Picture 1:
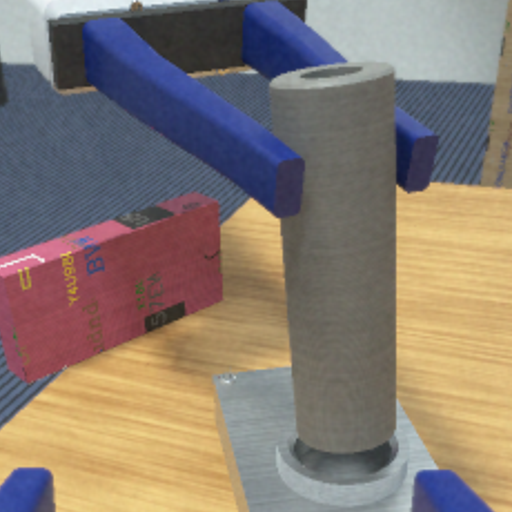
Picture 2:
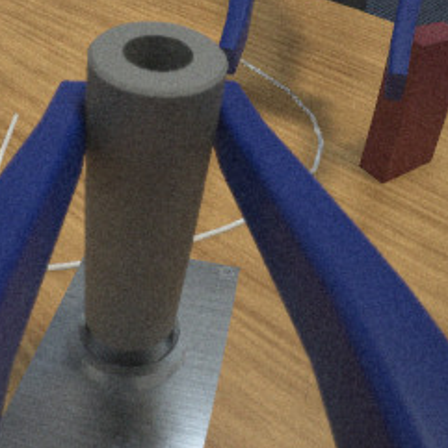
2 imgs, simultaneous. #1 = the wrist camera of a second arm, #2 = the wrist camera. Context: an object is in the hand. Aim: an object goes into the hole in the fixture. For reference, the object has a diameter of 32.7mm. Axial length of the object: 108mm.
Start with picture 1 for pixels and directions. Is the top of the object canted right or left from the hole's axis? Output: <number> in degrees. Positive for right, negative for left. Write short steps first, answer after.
Tip at [345, 426]
50 mm back along its center line: [339, 283]
If it were straight, that would be at [354, 288]
The difference has a component of 14.7 px left
At about 3.41 px/mm, that's 14.7 / 3.41 = 4.3 mm
Its top leans asin(4.3 / 50) = 5° that way, so its tip points right
Final answer: -5
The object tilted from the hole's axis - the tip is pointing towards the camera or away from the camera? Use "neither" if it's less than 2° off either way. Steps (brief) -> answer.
If it were straight, the object would be seen about 55° from end-on
It's seen about 60° from end-on
Its top leans 60 - 55 = 5° away from the camera, so its tip points towards the camera
Final answer: Towards
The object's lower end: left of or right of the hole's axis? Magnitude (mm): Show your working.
Tip at [345, 426], hole at [342, 443]
Gap along the axis ≈ 7.8 mm
Pushed straight in, it lands at [344, 445]
Its miss has a component of 2.0 px right
Scale that way ≈ 2.99 px/mm
Offset = 2.0 / 2.99 = 0.7 mm
Final answer: 0.7 mm right
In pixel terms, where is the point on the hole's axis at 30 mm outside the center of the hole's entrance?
[347, 367]
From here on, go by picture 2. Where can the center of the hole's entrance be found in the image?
[129, 327]
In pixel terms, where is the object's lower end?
[130, 312]
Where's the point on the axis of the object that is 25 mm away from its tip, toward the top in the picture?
[134, 271]
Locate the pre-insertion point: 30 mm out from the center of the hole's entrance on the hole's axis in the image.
[132, 273]
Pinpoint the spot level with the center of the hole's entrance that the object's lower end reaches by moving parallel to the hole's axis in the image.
[129, 325]
